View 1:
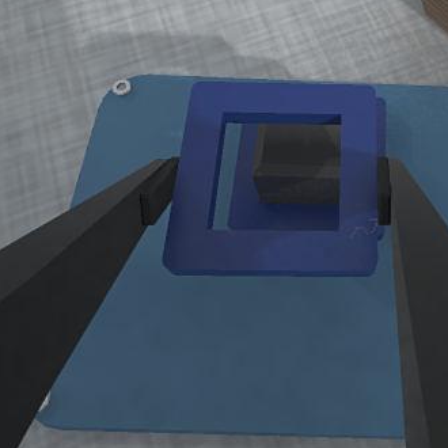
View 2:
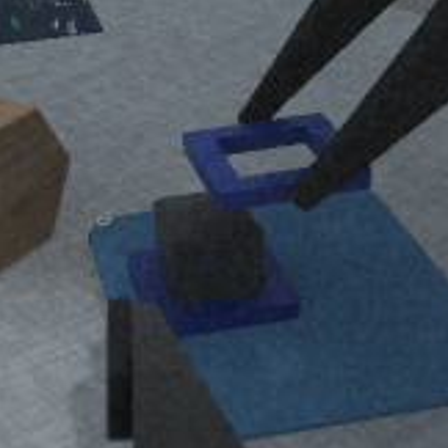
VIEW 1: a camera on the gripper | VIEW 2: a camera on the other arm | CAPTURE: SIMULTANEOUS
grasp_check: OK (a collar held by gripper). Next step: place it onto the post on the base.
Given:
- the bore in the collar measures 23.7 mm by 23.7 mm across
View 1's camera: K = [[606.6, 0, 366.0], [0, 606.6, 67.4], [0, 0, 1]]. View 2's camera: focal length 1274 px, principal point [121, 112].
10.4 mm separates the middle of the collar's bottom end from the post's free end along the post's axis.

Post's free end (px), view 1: [308, 125]
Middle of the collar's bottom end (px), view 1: [279, 178]
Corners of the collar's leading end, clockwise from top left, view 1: [197, 92], [374, 96], [376, 277], [167, 275]
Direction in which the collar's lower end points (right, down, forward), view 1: [-0.05, 0.52, 0.85]
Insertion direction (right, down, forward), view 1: [-0.04, 0.52, 0.85]
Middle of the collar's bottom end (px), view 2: [273, 168]
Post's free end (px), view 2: [205, 208]
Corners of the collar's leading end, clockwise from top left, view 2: [182, 150], [321, 129], [374, 188], [220, 213]
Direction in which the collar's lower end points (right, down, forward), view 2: [0.08, 0.92, 0.38]
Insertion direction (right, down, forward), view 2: [0.08, 0.92, 0.38]
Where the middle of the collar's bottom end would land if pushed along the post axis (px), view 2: [275, 206]
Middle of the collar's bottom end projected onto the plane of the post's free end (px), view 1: [283, 196]

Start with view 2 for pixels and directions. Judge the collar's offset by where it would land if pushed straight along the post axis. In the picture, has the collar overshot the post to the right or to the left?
It has overshot to the right.

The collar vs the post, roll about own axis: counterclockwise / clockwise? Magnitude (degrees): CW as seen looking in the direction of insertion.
Counterclockwise, 1.4°

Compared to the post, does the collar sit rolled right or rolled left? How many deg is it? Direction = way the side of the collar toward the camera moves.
Right, 1.4°

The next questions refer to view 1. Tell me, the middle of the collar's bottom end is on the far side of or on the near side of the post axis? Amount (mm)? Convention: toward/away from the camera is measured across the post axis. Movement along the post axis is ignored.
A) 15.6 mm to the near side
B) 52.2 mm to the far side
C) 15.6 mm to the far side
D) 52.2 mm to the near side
A

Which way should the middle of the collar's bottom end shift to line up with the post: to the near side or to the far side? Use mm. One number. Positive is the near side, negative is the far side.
-15.6
